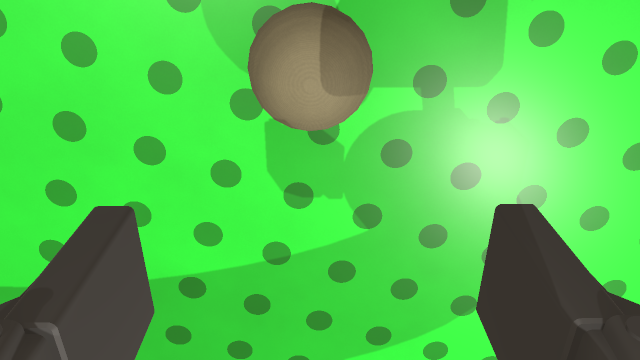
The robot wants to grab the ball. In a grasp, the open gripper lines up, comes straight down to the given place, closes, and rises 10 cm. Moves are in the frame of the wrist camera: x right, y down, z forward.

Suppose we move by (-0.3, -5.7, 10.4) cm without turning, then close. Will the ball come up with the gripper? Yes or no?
No

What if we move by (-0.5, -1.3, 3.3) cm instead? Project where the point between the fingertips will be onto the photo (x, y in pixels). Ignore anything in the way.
(298, 191)
